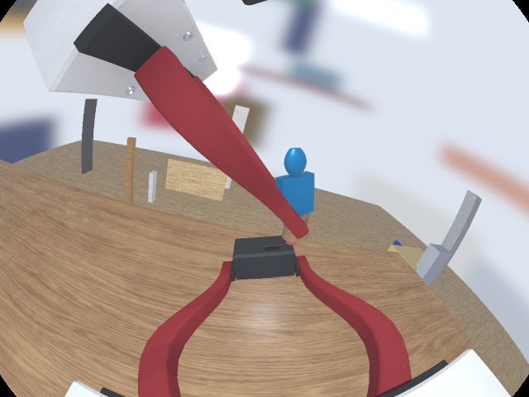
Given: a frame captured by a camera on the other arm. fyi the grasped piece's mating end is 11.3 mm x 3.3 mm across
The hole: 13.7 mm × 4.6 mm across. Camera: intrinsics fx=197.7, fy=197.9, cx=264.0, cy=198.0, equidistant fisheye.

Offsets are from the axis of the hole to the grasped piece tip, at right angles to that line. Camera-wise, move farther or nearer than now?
Farther
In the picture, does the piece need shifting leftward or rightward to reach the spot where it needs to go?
It needs shifting leftward.
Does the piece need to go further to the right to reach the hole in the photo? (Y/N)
N
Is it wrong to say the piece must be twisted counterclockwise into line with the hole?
Yes
